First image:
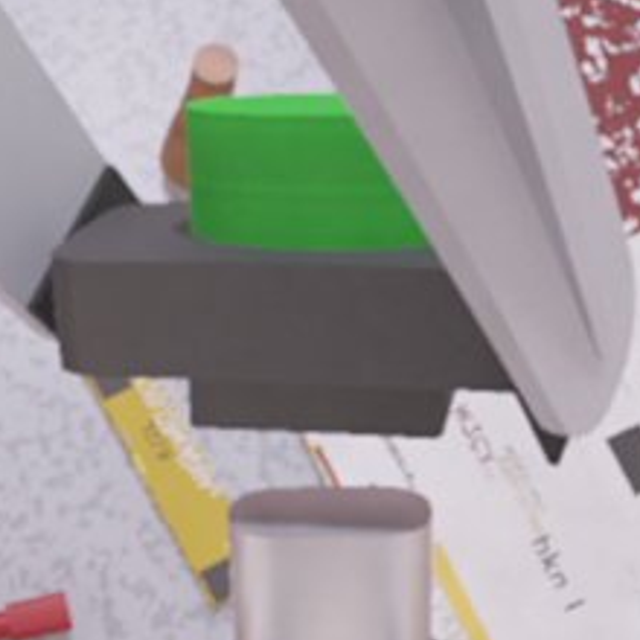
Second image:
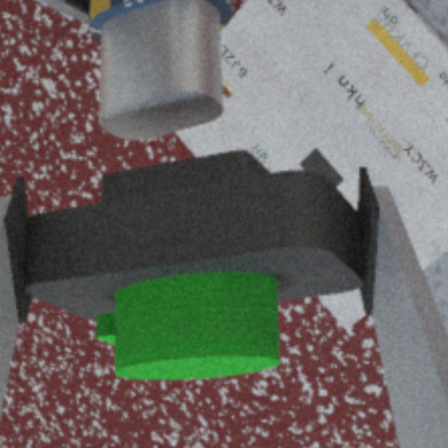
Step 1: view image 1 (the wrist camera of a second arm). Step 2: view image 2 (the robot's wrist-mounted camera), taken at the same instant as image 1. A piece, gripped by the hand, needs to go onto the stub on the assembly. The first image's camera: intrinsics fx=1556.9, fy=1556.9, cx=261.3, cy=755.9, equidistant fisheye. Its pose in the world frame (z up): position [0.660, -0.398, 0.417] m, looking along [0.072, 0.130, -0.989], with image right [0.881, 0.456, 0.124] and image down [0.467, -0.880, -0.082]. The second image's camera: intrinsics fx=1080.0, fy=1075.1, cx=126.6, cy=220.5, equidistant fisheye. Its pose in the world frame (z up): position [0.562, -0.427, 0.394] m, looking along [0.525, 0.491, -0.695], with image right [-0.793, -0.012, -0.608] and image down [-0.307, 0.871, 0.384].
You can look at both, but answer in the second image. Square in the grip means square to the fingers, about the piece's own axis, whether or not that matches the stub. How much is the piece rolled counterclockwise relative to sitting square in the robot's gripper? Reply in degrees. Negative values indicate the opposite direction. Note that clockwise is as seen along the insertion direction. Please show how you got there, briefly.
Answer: Across its leading end, its midline runs from (122, 190) to (265, 165)
Square in the fingers, that would run from (114, 180) to (270, 176)
So it's rolled about 22° counterclockwise
=> +22

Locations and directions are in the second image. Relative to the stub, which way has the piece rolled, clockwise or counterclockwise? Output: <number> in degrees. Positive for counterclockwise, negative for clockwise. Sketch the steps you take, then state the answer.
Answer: Across its leading end, its midline runs from (122, 190) to (265, 165)
Matched to the stub, that would run from (127, 194) to (260, 162)
So it's rolled about 8° clockwise
=> -8

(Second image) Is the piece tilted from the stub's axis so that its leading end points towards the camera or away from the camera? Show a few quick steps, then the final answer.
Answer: If it were straight, the piece would be seen about 67° from end-on
It's seen about 69° from end-on
Its rear end leans 69 - 67 = 2° away from the camera, so its leading end points towards the camera
=> Towards

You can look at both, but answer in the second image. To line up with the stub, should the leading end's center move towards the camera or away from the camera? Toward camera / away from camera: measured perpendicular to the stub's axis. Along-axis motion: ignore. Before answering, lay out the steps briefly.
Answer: The second image: leading end at (192, 178), stub at (160, 116)
The first image: leading end at (327, 407), stub at (329, 510)
Let g be the gap along the axis, d the offset away from the second image's camera, and s the offset to the right in the second image
s ≈ 5.7 mm
In the second image it looks 11.7 mm out along the axis: 0.89 g + 0.45 d - 0.01 s = 11.7
In the first image it looks 0.1 mm across the axis (right is positive): 0.57 d - 0.82 s = 0.1
Solving: g = 9.0 mm, d = 8.4 mm
=> Towards

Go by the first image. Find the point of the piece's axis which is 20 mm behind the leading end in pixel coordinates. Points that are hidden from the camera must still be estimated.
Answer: (324, 243)

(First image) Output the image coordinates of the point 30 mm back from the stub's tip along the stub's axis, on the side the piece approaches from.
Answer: (321, 260)

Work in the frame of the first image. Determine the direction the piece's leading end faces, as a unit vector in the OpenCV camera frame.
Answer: [0.03, 0.85, 0.52]

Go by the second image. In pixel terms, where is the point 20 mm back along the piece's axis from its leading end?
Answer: (194, 281)

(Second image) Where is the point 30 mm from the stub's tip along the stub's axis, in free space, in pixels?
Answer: (161, 270)

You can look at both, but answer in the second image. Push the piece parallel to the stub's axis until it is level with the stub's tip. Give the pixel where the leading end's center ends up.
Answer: (191, 136)

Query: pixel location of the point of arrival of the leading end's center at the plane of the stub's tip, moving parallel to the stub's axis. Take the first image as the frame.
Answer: (329, 475)
